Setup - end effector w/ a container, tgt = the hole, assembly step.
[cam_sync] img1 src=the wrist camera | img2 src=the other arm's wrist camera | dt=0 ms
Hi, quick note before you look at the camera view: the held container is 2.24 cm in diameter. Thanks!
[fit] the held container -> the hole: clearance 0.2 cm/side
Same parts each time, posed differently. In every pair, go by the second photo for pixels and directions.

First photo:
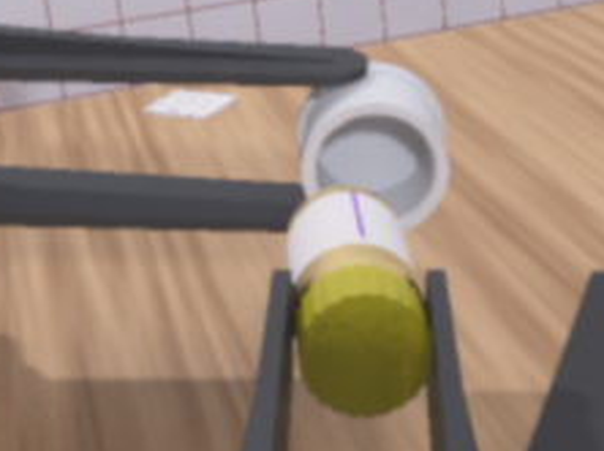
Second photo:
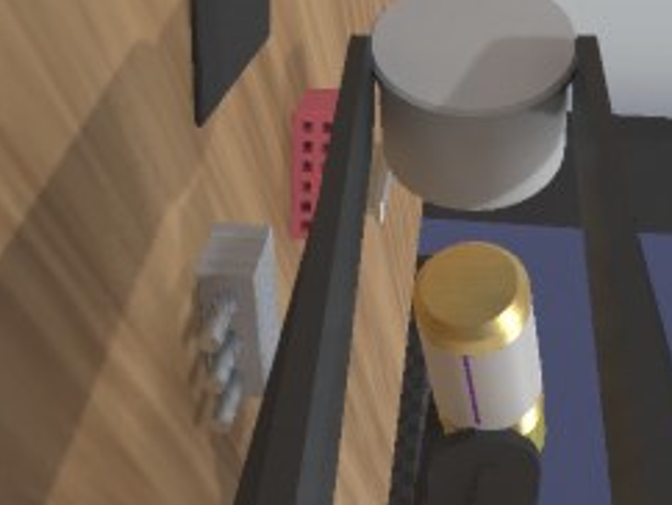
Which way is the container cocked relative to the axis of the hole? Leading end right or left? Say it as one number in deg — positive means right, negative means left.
-6
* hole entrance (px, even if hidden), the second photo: [473, 140]
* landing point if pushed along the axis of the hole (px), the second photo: [469, 172]

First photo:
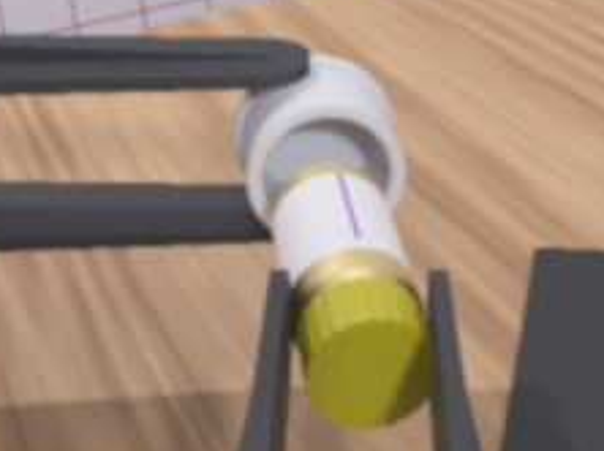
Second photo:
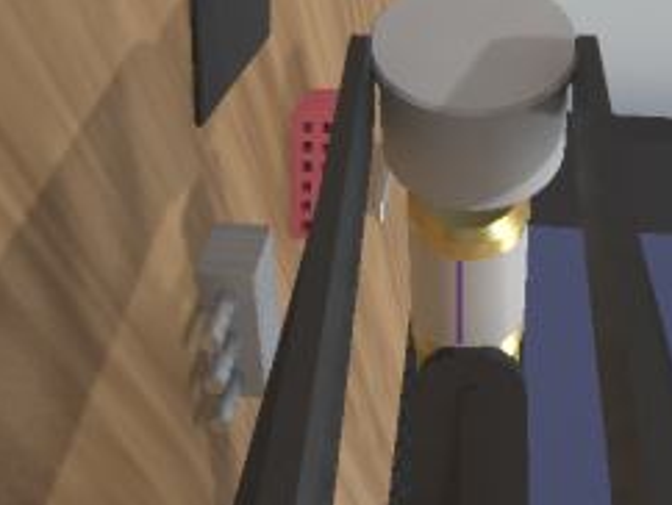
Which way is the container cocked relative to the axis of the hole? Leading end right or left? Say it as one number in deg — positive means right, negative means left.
0
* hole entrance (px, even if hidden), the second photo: [473, 140]
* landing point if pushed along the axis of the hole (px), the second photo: [467, 146]
